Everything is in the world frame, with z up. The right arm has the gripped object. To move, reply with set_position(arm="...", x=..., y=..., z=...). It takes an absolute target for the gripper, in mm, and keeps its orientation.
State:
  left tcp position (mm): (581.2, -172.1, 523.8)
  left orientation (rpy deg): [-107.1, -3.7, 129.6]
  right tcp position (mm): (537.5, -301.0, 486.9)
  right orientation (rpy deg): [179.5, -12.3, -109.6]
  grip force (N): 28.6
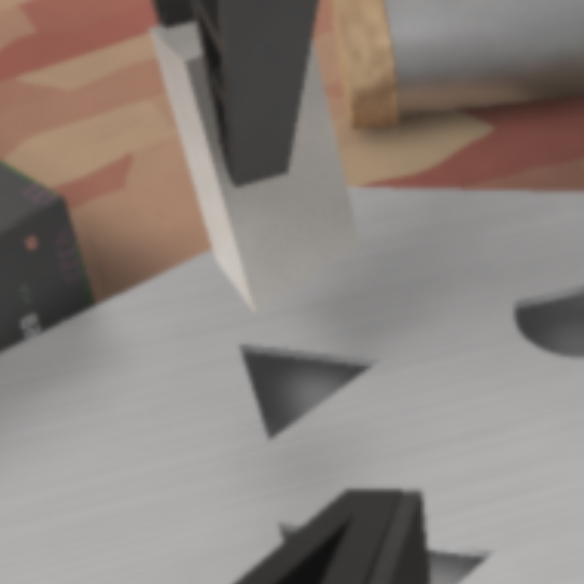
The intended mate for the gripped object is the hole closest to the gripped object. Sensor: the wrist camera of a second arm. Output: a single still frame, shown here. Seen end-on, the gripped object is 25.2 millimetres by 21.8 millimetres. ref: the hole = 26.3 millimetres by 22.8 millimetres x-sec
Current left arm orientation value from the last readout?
[-107.1, -3.7, 129.6]

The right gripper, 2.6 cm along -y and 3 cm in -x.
set_position(arm="right", x=507.5, y=-327.0, z=486.9)

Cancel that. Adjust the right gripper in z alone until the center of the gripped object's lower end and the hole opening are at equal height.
set_position(arm="right", x=537.5, y=-301.0, z=462.8)
